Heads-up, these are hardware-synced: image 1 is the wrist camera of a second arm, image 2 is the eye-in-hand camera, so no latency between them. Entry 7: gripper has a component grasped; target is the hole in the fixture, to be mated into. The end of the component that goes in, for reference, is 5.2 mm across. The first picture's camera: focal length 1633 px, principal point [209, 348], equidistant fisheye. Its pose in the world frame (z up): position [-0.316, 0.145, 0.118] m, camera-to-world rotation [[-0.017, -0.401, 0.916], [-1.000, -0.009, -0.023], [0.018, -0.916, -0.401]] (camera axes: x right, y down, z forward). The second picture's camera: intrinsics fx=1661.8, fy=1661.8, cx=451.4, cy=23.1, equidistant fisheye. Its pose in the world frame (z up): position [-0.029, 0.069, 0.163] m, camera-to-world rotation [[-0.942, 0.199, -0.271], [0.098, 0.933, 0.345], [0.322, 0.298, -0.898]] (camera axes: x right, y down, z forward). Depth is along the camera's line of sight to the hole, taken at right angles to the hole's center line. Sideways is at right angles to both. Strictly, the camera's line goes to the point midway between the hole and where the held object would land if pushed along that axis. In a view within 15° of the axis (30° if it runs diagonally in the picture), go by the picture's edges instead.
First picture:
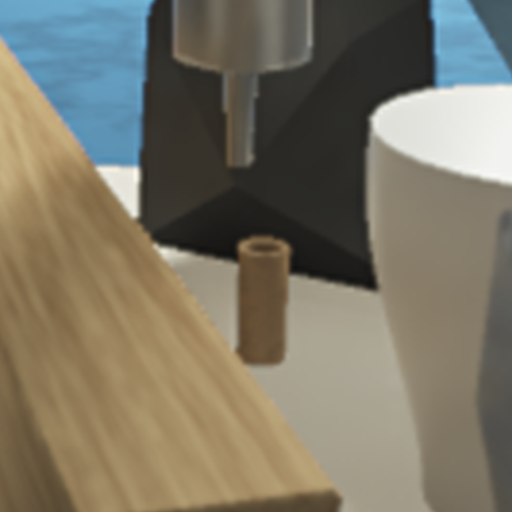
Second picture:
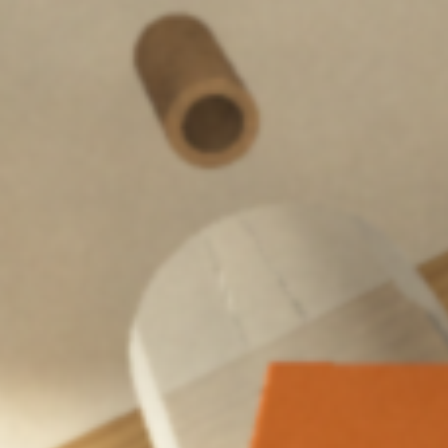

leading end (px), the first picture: [238, 163]
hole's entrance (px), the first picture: [264, 247]
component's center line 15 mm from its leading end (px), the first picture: [240, 78]
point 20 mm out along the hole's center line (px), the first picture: [267, 136]
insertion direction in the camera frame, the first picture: [-0.02, 0.92, 0.40]
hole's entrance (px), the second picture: [213, 124]
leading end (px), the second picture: [229, 238]
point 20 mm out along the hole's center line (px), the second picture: [259, 210]
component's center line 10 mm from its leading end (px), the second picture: [254, 289]
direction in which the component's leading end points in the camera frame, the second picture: [-0.32, -0.30, 0.90]
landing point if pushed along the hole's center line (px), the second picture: [198, 174]
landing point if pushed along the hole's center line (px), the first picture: [236, 242]

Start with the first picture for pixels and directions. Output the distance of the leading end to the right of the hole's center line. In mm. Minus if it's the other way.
-4.8

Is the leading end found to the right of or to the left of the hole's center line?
left

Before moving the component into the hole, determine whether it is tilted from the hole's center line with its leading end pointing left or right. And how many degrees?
0°

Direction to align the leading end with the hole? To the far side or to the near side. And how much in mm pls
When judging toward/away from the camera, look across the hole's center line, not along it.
near side, 1.9 mm

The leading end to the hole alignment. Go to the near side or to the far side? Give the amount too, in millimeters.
near side, 1.9 mm
